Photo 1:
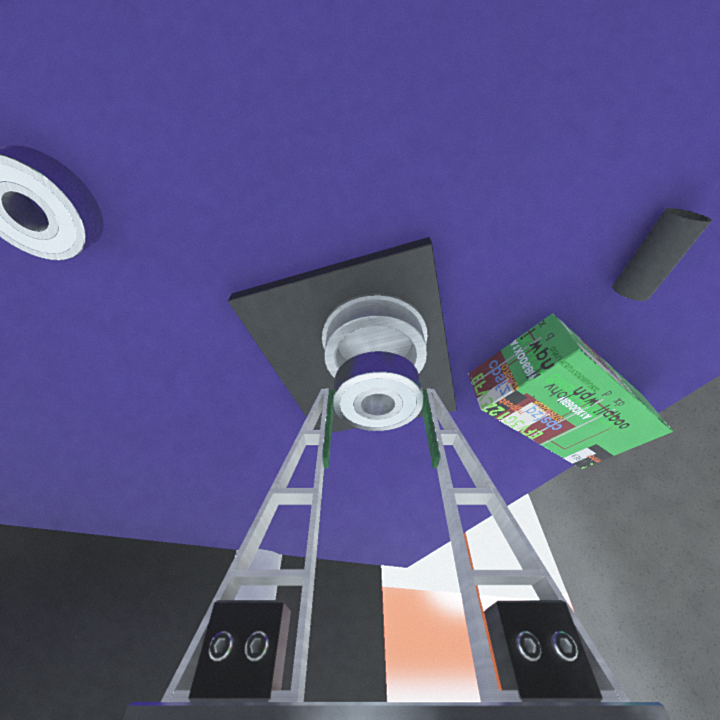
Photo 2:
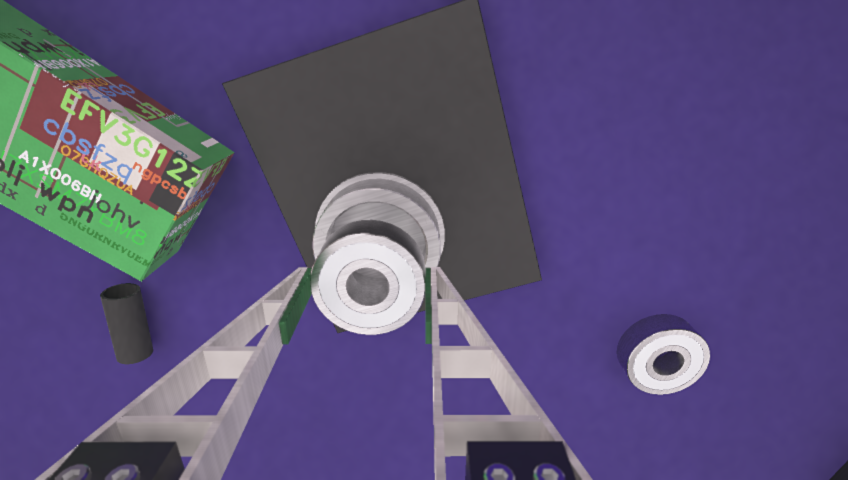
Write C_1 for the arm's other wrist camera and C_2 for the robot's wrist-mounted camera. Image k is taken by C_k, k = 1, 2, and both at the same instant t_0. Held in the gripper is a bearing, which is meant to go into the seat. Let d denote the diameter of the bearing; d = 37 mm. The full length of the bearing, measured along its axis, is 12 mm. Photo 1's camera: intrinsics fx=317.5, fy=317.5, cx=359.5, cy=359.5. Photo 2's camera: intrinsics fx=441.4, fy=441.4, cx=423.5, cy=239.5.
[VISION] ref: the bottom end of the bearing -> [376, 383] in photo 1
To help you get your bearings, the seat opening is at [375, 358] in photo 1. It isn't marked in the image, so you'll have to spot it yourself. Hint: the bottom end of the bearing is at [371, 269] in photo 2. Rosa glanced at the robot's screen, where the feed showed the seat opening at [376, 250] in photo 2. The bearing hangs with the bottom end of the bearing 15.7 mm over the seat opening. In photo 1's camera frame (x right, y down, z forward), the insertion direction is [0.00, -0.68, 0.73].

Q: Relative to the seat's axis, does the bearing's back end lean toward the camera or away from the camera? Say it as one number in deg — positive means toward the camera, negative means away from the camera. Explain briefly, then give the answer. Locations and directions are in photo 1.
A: Leading end at [376, 383]
10 mm back along its center line: [377, 400]
If it were straight, that would be at [377, 400]
The difference has a component of 0.0 px away from the camera
At about 1.57 px/mm, that's 0.0 / 1.57 = 0.0 mm
Its back end leans asin(0.0 / 10) = 0° that way
=> 0
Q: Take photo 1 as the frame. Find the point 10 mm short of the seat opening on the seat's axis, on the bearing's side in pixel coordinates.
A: [376, 373]
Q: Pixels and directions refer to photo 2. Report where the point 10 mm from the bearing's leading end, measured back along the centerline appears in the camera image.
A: [368, 284]
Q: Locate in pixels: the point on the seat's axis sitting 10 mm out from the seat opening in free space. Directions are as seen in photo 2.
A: [373, 262]
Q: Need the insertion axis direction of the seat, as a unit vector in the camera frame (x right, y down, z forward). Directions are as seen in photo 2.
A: [0.00, -0.40, 0.92]
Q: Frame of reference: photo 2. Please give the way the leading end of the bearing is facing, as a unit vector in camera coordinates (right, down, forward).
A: [0.00, -0.40, 0.92]
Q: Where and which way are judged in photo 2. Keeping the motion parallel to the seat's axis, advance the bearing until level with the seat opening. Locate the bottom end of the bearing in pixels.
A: [376, 250]
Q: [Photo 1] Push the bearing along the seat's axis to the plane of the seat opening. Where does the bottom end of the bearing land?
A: [375, 358]
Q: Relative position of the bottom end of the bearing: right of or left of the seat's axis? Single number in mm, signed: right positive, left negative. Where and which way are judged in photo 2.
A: 0.0
